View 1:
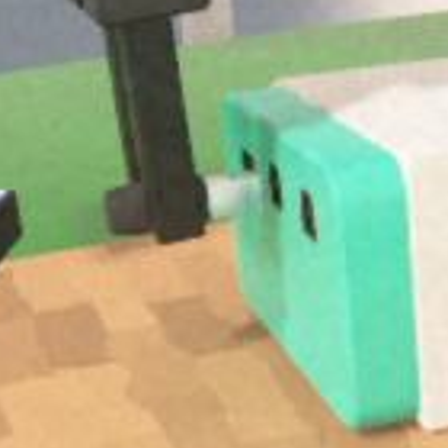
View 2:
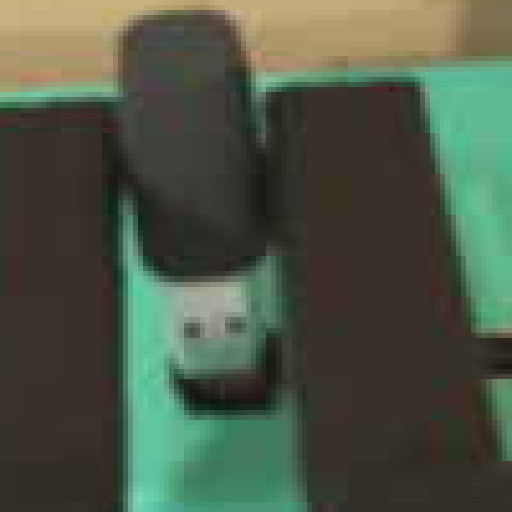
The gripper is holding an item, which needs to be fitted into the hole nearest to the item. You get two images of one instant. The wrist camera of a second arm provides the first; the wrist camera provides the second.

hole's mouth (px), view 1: [275, 186]
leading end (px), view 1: [258, 190]
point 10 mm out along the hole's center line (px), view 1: [229, 193]
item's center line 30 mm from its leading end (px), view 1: [119, 211]
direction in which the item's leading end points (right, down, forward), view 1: [0.89, -0.16, 0.43]
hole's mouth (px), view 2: [230, 372]
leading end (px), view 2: [217, 341]
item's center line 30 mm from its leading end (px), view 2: [181, 69]
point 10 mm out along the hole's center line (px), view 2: [226, 289]
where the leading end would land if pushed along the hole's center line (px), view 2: [219, 373]
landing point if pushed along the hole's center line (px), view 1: [276, 187]

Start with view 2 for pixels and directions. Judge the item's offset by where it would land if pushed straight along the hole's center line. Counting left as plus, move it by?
-1.0 mm

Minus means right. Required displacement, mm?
-1.0 mm

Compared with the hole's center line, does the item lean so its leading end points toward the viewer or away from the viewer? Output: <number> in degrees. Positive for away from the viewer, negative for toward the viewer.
1

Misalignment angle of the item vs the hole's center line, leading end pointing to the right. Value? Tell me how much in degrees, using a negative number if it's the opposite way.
3

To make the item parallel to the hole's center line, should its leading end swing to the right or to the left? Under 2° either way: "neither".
left

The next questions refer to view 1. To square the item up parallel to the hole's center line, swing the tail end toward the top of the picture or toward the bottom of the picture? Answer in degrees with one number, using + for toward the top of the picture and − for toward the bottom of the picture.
0
